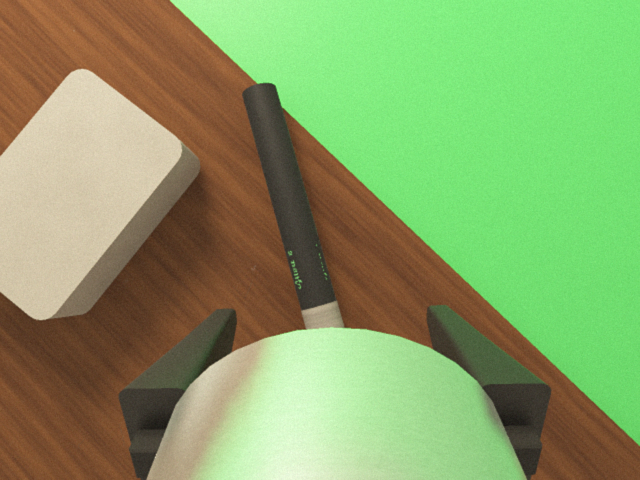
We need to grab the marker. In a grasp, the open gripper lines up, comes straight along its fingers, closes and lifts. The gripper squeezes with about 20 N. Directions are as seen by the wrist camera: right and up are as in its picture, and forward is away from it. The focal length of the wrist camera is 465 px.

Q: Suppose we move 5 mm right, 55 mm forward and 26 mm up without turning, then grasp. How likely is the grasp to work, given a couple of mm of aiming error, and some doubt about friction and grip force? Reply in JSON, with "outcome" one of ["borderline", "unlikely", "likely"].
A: {"outcome": "borderline"}
